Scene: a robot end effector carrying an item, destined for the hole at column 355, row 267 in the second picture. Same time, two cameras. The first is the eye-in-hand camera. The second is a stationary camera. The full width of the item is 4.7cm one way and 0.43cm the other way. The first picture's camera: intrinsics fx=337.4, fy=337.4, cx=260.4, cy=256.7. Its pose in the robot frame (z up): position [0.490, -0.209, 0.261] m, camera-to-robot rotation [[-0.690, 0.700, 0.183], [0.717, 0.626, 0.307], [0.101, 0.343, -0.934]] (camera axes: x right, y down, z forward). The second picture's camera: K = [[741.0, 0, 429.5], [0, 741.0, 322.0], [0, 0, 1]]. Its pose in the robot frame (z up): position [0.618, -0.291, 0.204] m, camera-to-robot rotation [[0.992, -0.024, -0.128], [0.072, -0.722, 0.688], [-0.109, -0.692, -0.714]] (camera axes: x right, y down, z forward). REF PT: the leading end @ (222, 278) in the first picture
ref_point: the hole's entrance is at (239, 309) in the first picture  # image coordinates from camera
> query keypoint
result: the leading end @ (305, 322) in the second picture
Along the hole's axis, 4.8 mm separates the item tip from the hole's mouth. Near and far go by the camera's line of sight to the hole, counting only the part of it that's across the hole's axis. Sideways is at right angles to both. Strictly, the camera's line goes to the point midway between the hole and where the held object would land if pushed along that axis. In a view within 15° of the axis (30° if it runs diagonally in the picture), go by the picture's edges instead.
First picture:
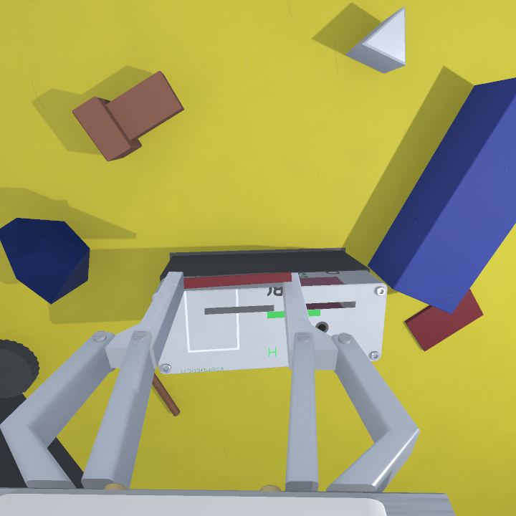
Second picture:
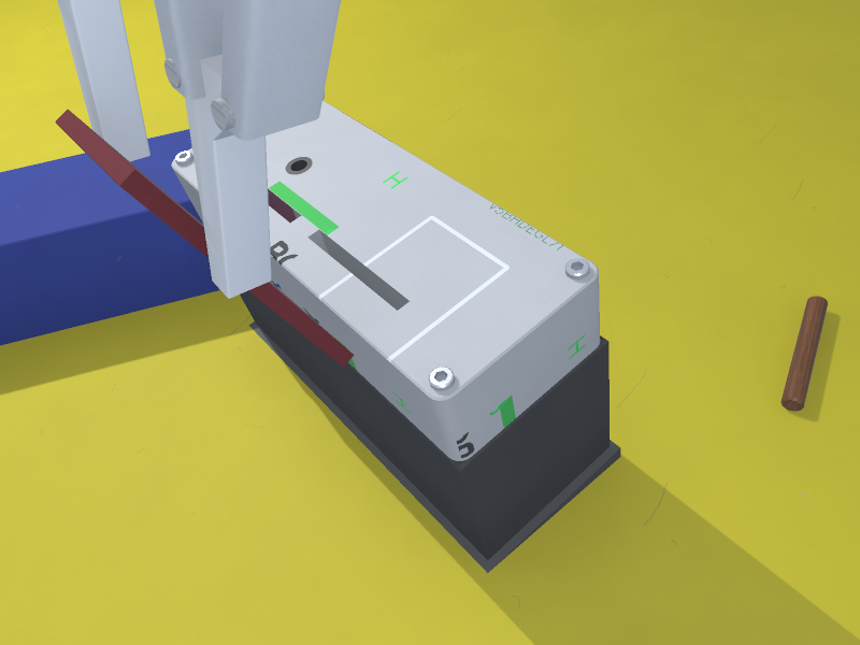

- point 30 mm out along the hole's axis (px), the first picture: (241, 329)
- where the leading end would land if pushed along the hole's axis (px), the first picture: (222, 276)
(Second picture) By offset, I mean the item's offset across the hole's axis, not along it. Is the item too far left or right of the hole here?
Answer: left
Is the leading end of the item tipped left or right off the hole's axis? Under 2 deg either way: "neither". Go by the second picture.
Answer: right
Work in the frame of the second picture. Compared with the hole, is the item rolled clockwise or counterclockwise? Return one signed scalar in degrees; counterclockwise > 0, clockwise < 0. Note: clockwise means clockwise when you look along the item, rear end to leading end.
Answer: 0
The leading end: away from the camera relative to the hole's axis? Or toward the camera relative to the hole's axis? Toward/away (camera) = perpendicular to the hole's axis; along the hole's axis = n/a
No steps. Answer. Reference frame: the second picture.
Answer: toward
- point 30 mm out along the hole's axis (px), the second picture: (327, 191)
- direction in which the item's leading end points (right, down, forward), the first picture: [-0.21, 0.05, 0.98]
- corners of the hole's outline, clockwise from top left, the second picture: (307, 237), (319, 229), (409, 301), (397, 310)
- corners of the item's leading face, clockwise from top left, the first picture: (184, 277), (257, 273), (257, 279), (185, 284)
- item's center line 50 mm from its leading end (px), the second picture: (176, 214)
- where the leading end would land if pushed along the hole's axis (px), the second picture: (310, 333)
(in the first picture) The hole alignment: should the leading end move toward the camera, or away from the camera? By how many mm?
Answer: away, 24.5 mm
